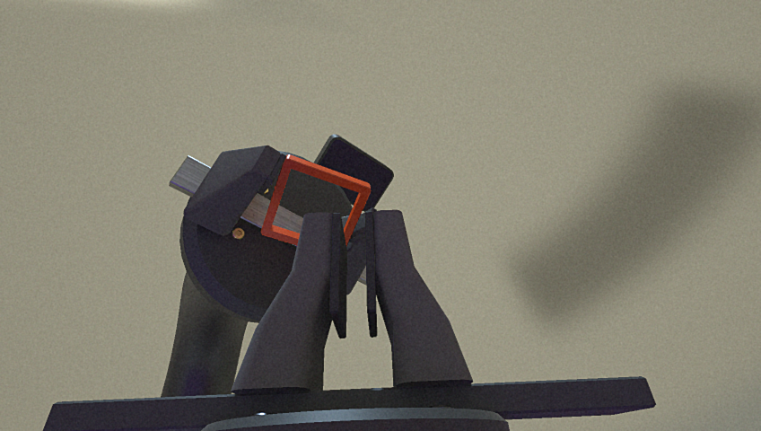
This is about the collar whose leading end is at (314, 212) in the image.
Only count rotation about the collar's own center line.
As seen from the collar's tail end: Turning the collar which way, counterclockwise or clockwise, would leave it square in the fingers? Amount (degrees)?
counterclockwise, 13°
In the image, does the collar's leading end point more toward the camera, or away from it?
toward
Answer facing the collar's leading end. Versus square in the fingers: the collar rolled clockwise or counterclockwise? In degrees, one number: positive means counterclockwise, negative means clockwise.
13
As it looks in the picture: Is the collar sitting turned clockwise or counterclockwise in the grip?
counterclockwise
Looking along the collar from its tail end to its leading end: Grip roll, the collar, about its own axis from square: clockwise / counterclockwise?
clockwise
